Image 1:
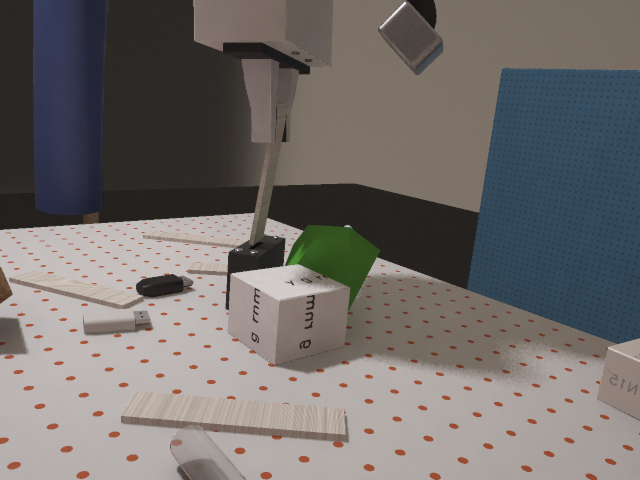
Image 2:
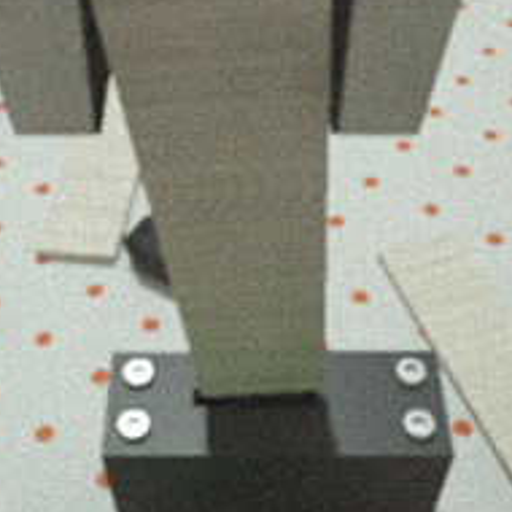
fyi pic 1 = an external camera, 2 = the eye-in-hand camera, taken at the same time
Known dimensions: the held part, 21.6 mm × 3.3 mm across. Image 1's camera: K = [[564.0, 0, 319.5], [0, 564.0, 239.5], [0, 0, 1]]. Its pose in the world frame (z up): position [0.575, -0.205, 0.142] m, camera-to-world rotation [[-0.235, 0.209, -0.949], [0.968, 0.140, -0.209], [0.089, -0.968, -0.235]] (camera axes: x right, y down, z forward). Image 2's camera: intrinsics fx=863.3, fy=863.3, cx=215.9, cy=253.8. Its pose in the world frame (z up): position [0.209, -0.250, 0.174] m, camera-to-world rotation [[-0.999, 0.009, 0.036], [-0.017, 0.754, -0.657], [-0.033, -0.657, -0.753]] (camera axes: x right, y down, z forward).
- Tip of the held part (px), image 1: [256, 240]
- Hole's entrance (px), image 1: [256, 245]
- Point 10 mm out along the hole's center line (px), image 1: [257, 231]
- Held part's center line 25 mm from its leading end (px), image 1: [262, 207]
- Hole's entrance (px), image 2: [255, 397]
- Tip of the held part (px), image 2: [262, 385]
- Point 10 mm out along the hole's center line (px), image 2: [255, 366]
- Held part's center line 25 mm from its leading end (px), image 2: [253, 316]
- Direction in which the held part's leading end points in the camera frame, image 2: [0.10, 0.54, 0.83]
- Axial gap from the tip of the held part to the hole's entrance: 3.0 mm
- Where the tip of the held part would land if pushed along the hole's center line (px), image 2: [262, 394]
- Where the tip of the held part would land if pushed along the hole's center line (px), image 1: [255, 244]

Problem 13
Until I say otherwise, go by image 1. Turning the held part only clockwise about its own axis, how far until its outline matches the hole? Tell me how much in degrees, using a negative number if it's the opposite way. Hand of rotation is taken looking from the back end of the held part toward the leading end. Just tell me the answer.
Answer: 1

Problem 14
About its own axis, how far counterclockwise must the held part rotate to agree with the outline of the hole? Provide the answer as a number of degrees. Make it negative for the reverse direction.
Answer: -1

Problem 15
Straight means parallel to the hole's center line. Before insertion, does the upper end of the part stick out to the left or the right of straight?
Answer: right

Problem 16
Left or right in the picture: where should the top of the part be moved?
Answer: Left

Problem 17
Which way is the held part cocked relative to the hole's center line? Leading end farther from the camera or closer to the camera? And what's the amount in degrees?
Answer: 6° farther

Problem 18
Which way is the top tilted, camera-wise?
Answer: Toward the camera.

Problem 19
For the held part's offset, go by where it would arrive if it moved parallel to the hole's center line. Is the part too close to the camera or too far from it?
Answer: Too far

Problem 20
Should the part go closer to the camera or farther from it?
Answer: Closer
